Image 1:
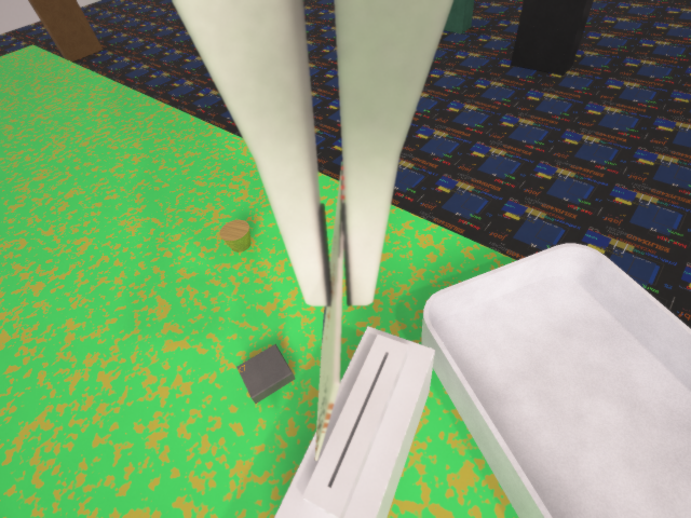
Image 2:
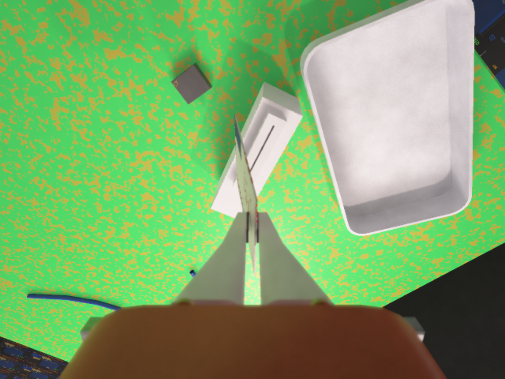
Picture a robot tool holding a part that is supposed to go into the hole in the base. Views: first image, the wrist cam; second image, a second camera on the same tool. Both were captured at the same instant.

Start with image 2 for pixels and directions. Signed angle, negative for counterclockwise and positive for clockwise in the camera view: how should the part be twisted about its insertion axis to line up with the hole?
24°
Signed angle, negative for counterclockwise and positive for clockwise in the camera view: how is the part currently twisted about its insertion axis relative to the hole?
-24°
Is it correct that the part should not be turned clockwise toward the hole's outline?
No
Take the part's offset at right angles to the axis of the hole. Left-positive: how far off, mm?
16.2 mm
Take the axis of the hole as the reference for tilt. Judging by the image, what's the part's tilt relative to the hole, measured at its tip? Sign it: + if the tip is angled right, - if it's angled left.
-13°
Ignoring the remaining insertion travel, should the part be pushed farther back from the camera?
Yes.
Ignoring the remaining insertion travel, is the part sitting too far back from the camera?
No.
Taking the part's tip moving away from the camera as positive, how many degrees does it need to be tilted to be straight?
4°
